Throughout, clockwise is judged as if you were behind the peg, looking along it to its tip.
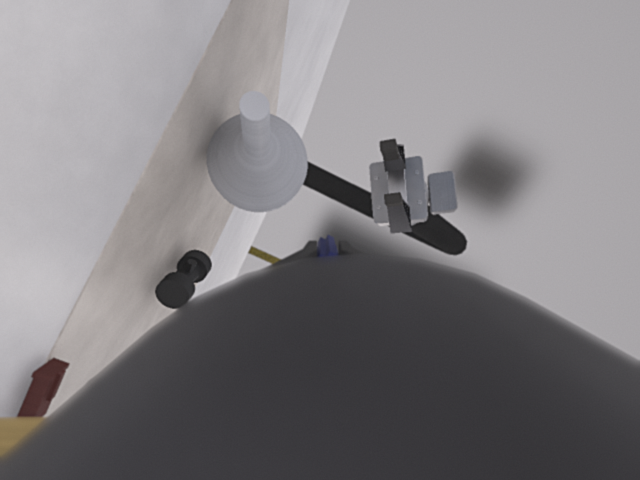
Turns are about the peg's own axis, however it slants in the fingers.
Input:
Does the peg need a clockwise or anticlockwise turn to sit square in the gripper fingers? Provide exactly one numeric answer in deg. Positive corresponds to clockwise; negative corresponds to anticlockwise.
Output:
-27
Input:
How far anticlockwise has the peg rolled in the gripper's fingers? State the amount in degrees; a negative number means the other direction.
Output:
-27
